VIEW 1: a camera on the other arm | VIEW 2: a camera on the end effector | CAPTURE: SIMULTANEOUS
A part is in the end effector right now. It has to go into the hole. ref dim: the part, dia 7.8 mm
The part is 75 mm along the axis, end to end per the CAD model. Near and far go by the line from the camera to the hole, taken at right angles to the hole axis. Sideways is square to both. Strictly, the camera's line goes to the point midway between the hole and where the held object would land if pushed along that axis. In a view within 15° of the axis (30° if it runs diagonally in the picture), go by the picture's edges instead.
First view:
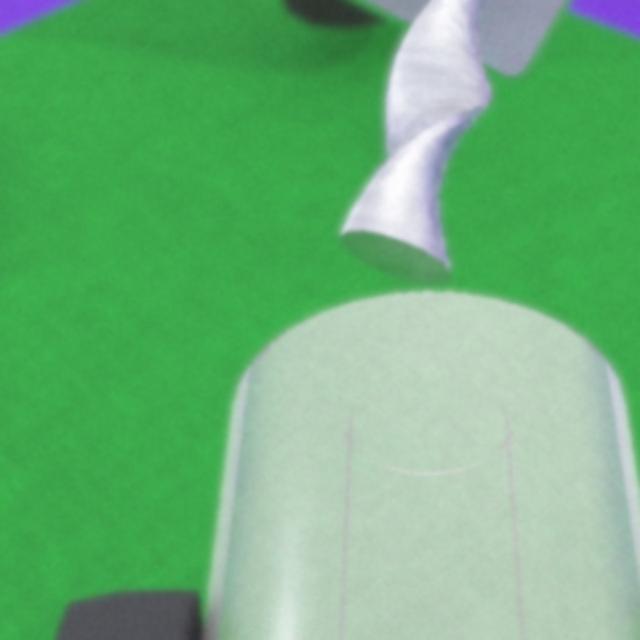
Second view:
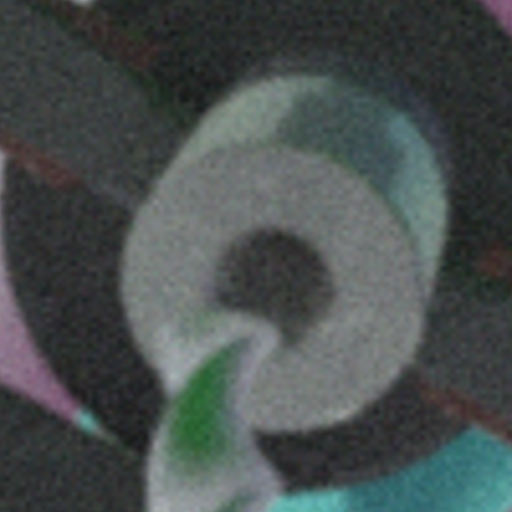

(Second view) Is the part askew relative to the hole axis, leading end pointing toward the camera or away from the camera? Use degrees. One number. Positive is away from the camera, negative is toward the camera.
-1
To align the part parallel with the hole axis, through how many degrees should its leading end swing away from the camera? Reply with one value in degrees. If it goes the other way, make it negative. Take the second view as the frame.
1
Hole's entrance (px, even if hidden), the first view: (428, 419)
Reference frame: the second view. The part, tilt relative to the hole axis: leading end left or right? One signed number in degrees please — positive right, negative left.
-10
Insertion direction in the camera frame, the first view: [0.00, 0.65, -0.76]
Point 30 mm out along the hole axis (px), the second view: (195, 458)
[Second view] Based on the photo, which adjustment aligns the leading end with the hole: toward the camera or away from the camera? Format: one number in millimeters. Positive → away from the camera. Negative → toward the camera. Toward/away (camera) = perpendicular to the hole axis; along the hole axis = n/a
1
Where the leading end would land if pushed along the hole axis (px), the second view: (251, 270)
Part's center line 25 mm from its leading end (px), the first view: (455, 32)
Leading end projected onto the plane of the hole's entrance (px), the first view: (394, 426)
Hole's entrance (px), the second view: (271, 290)
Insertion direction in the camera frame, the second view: [0.16, -0.37, 0.91]
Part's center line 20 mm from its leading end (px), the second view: (215, 485)
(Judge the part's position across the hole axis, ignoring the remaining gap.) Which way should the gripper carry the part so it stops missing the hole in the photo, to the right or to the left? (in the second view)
It should carry it to the right.
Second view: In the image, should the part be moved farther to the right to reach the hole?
Yes
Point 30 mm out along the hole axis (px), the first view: (423, 88)
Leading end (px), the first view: (395, 257)
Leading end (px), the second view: (219, 334)
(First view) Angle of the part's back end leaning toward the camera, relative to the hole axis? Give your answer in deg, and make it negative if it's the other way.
0
